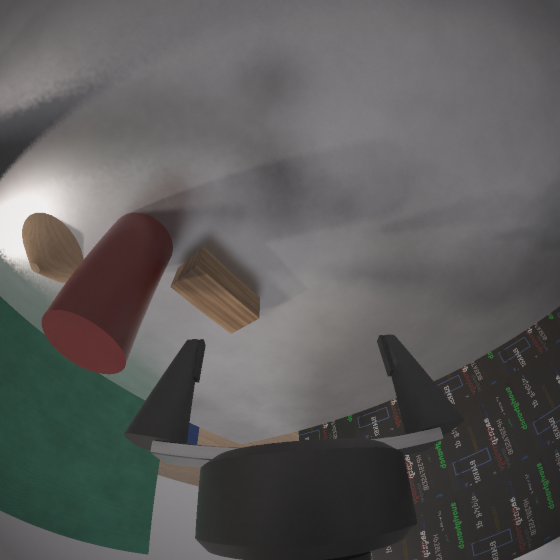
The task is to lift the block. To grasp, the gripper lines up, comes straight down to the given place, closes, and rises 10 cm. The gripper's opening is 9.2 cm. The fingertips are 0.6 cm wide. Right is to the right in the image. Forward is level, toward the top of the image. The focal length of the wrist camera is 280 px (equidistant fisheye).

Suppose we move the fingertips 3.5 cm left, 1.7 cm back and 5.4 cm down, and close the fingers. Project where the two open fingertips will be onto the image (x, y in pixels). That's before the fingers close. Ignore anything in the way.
(174, 298) and (303, 296)

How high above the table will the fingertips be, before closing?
1.4 cm

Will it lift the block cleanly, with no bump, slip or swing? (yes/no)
yes

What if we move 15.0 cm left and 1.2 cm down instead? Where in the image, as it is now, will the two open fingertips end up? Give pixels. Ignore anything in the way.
(25, 316) and (118, 323)

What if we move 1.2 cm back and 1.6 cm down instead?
(212, 333) and (366, 330)

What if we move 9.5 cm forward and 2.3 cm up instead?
(132, 178) and (465, 183)
